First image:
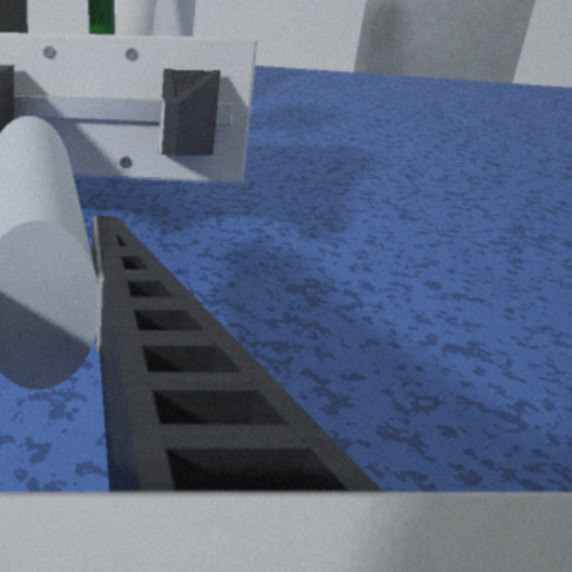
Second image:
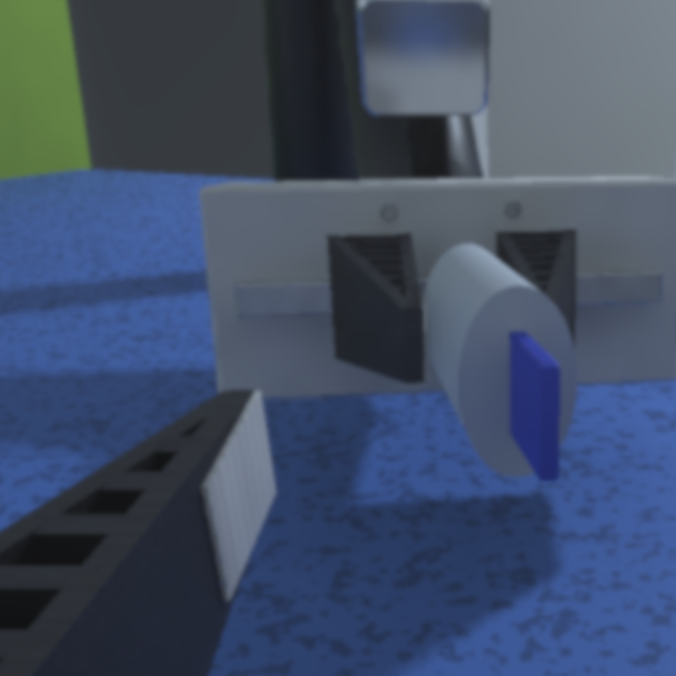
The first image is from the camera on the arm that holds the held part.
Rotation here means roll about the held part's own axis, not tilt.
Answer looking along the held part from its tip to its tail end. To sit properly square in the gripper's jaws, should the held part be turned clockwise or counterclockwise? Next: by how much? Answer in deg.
counterclockwise, 0.1 degrees
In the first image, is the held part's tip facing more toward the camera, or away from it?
away
